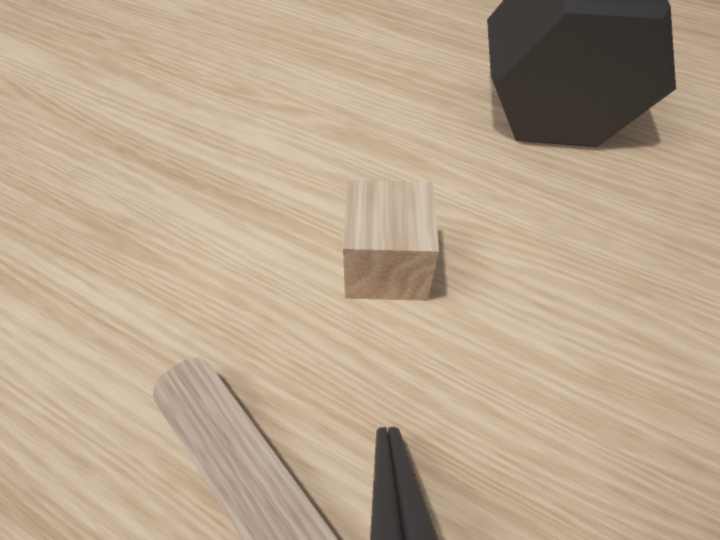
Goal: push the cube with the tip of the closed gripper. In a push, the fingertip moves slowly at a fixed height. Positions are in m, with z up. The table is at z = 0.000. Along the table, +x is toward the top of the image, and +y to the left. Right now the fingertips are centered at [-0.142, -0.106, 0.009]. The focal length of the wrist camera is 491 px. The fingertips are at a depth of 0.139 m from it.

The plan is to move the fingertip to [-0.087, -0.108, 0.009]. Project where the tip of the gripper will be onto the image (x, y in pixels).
[387, 273]

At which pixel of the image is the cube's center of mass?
[388, 241]

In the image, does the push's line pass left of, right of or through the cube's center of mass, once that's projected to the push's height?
Through it

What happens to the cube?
It slides along with almost no turn.

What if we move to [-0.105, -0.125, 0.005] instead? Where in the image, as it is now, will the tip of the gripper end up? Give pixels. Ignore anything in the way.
[440, 323]

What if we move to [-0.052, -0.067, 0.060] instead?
[255, 82]

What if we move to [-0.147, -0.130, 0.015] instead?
[476, 445]

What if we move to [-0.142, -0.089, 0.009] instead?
[326, 434]

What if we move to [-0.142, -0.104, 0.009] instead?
[377, 434]
